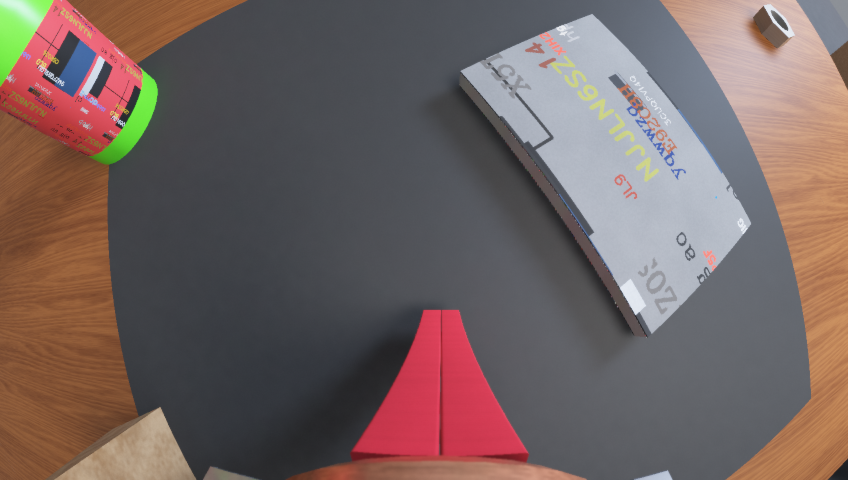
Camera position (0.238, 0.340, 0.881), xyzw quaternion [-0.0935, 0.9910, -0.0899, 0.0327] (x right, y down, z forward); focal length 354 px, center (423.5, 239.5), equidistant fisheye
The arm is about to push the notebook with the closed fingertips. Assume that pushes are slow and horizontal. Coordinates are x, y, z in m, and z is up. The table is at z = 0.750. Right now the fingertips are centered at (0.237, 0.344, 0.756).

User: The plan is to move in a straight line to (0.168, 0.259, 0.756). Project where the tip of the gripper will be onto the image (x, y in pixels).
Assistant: (631, 140)

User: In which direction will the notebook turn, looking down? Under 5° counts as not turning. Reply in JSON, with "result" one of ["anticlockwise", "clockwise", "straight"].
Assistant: {"result": "straight"}

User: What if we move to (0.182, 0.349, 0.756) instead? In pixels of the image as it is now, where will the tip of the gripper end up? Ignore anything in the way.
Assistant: (583, 353)
